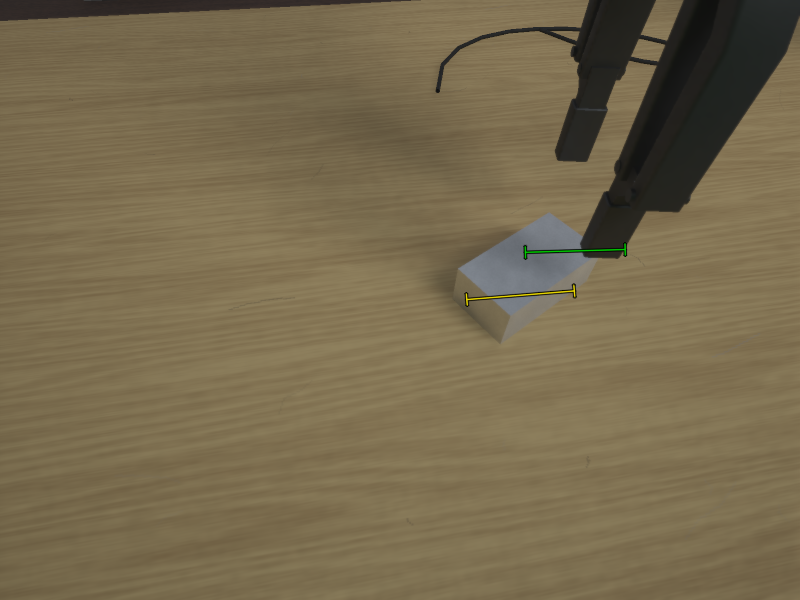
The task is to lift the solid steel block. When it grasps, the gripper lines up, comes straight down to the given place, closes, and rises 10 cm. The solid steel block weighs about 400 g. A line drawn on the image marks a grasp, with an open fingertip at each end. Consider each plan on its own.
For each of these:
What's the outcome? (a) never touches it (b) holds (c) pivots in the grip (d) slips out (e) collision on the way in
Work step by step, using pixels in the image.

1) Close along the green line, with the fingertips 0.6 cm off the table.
Open fingertips: (525, 252) and (625, 249)
Way in: a finger hits the solid steel block at (519, 239).
Answer: e

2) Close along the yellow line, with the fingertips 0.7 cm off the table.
Open fingertips: (466, 299) and (574, 290)
Way in: a finger hits the solid steel block at (582, 258).
Answer: e
